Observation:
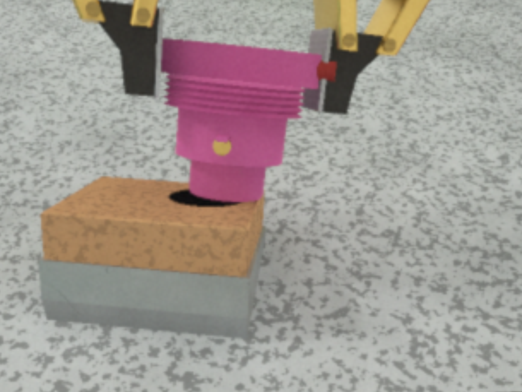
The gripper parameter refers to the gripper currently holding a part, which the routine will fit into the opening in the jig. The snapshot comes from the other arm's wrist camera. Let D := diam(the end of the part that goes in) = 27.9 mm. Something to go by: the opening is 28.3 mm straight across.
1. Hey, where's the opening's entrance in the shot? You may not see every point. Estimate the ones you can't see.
[206, 197]
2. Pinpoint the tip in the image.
[225, 193]
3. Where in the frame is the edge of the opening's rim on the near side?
[205, 207]
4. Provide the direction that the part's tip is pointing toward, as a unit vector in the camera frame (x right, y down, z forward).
[-0.10, 0.94, 0.31]
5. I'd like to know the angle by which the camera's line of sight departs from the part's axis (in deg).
79
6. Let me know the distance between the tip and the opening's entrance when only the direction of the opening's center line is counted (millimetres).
1.1
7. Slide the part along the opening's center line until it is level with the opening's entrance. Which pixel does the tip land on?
[225, 196]
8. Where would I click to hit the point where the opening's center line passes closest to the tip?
[206, 194]
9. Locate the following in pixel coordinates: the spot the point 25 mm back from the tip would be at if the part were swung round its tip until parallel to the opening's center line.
[228, 125]
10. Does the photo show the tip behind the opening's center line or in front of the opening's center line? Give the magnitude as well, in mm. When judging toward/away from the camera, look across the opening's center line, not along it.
Unclear from this view: probably between 1.0 mm in front and 10.0 mm behind. I'd look again from closer, or from another side.
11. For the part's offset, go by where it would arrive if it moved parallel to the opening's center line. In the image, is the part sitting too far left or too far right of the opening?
Right
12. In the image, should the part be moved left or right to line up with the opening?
Left
